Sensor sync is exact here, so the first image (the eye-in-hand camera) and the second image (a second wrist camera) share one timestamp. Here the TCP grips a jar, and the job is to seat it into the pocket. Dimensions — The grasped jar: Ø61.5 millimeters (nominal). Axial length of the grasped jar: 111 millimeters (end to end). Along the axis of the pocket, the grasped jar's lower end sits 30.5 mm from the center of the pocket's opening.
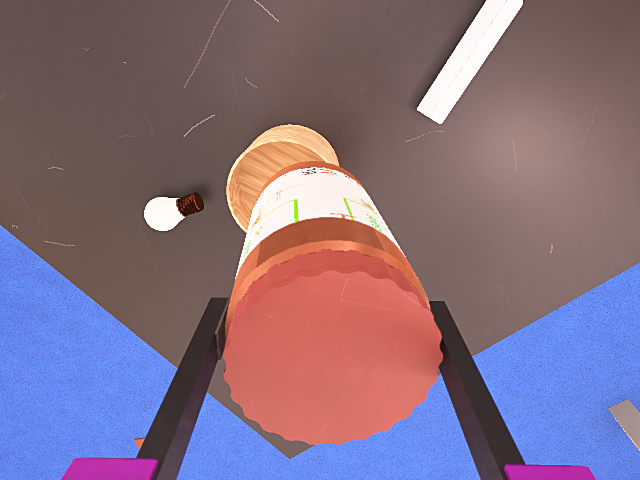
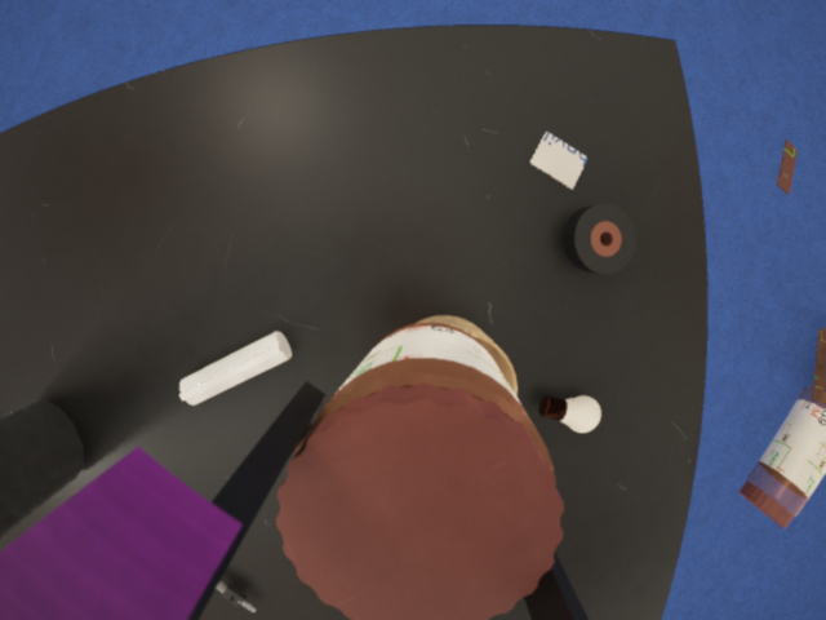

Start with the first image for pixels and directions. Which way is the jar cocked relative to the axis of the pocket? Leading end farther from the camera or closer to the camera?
Farther

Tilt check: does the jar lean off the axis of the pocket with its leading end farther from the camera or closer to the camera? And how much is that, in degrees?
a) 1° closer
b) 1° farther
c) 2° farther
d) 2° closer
c

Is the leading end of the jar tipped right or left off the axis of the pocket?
Left

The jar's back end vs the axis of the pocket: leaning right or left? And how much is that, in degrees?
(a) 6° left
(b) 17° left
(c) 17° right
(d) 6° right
d
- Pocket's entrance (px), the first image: (283, 196)
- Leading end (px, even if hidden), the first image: (312, 218)
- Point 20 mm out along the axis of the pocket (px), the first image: (279, 208)
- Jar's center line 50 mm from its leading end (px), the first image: (319, 262)
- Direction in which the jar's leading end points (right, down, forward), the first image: [-0.07, -0.40, 0.91]
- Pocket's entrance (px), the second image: (453, 395)
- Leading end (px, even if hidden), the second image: (429, 392)
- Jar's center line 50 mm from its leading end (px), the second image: (426, 432)
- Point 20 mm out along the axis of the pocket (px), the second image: (458, 409)
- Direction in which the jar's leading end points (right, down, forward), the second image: [0.05, -0.06, 1.00]
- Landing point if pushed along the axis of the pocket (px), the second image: (425, 373)
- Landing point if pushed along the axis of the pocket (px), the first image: (315, 199)

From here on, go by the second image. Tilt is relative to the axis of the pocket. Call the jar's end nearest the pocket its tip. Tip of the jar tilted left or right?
Right

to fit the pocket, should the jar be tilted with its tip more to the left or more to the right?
left
